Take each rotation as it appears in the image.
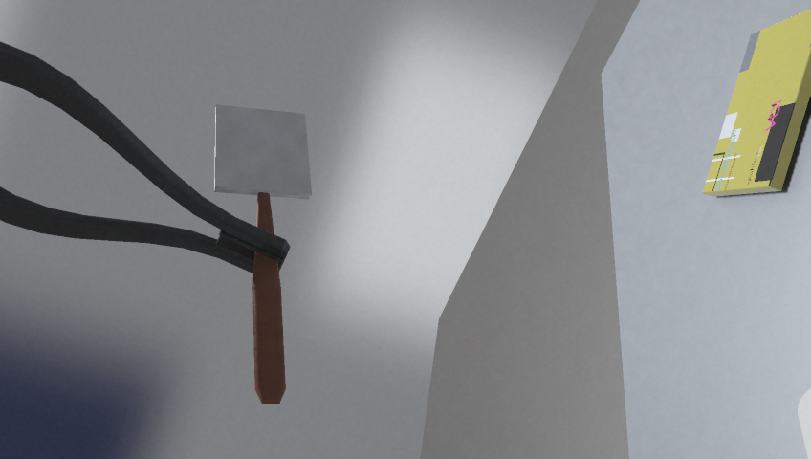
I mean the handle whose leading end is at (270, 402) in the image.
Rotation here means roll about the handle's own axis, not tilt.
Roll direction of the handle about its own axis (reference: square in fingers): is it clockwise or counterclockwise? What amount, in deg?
Counterclockwise, 8 deg
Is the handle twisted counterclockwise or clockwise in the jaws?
Counterclockwise
